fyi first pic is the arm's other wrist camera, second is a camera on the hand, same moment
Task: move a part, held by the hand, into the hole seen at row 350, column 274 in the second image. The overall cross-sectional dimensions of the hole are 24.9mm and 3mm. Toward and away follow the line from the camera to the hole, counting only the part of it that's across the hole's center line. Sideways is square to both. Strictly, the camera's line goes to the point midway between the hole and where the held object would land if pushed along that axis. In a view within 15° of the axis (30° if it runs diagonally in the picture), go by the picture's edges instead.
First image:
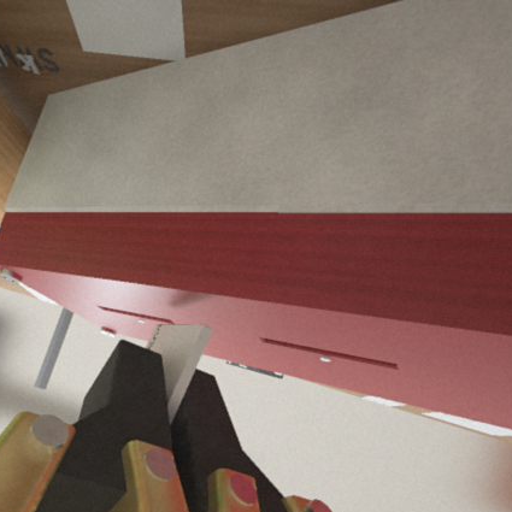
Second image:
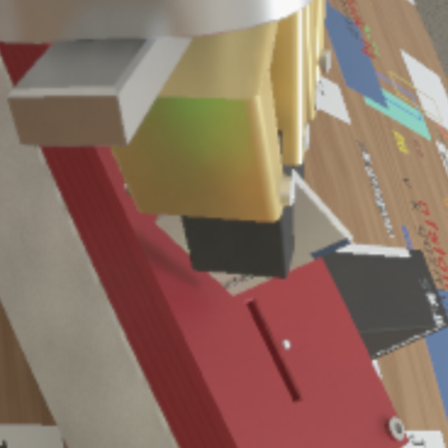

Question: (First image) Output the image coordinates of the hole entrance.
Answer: [133, 314]

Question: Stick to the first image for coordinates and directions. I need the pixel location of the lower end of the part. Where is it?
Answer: [180, 325]

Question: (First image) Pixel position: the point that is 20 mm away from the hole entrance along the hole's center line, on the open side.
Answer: [109, 382]

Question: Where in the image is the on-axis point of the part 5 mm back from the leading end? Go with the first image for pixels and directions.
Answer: [170, 347]

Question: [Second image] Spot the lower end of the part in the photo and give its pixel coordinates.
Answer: [196, 256]

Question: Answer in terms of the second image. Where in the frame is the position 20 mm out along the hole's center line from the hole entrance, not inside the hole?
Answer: [341, 316]

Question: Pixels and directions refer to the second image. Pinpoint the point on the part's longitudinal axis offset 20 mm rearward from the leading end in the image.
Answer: [266, 220]

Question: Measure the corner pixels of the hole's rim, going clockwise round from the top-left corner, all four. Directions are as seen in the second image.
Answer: [246, 302], [254, 299], [301, 397], [294, 401]

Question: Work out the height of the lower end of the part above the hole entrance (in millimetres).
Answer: 4.5

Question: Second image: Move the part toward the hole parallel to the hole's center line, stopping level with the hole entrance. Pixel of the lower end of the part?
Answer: [182, 266]

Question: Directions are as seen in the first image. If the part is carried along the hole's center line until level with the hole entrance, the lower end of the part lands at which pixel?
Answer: [187, 305]

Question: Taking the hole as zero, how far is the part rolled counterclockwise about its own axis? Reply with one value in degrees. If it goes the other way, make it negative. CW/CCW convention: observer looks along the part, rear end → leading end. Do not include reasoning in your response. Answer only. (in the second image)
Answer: 37.4

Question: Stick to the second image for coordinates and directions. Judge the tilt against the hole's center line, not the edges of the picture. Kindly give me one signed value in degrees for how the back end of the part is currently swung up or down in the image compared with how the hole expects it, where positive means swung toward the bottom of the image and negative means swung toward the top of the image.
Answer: +5.7°

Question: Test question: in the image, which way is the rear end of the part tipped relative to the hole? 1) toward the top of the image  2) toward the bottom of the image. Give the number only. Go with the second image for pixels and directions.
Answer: 2

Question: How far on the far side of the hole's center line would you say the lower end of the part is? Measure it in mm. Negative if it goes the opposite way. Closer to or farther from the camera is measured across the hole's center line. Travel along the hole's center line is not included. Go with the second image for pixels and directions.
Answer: -12.6
